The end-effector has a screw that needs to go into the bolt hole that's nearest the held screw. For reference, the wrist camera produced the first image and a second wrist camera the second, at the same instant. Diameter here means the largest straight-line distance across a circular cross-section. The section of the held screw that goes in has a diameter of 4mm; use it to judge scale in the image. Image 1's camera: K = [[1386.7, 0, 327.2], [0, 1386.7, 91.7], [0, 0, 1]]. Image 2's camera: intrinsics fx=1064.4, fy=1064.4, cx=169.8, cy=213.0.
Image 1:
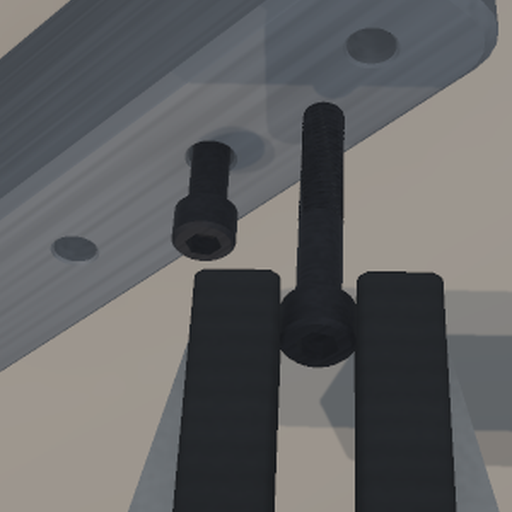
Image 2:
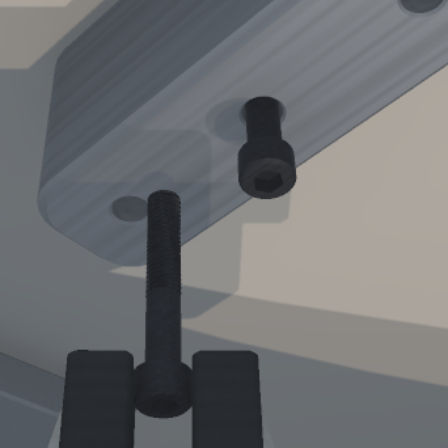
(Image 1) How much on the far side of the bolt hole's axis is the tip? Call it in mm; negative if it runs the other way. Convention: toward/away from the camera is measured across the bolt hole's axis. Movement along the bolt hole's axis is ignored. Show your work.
Image 1: tip at (323, 116), bolt hole at (371, 48)
Image 2: tip at (164, 199), bolt hole at (130, 210)
Let g be the gap along the axis, d the offset away from image 1's camera, and s the offset to the right in image 1
s ≈ -4.5 mm
In image 1 it looks 6.3 mm out along the axis: 0.7 g + 0.71 d + 0.02 s = 6.3
In image 2 it looks -1.6 mm out along the axis: 0.72 g - 0.69 d + 0.07 s = -1.6
Solving: g = 3.5 mm, d = 5.5 mm
So: 5.5

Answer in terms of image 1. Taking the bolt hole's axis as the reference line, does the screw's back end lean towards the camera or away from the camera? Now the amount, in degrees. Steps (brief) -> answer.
Tip at (323, 116)
20 mm back along its center line: (319, 277)
If it were straight, that would be at (321, 291)
The difference has a component of 13.7 px towards the camera
At about 7.03 px/mm, that's 13.7 / 7.03 = 1.9 mm
Its back end leans asin(1.9 / 20) = 5° that way, so its tip points away from the camera
So: 5° towards

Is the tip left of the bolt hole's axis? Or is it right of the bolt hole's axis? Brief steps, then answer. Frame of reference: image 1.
Tip at (323, 116), bolt hole at (371, 48)
Gap along the axis ≈ 3.5 mm
Pushed straight in, it lands at (324, 89)
Its miss has a component of 47.4 px left
Scale that way ≈ 10.61 px/mm
Offset = 47.4 / 10.61 = 4.5 mm
So: left

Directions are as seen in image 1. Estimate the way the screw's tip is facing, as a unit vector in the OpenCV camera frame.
[0.02, -0.66, 0.76]

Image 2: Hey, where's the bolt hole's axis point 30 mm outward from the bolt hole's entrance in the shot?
(120, 417)

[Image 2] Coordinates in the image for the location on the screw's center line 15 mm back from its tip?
(163, 306)

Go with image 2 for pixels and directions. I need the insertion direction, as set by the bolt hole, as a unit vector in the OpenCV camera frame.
[0.01, -0.73, 0.69]

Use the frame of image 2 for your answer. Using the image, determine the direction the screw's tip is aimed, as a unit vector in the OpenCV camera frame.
[0.00, -0.79, 0.61]

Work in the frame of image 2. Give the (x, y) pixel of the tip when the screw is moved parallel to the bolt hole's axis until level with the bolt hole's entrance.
(164, 178)
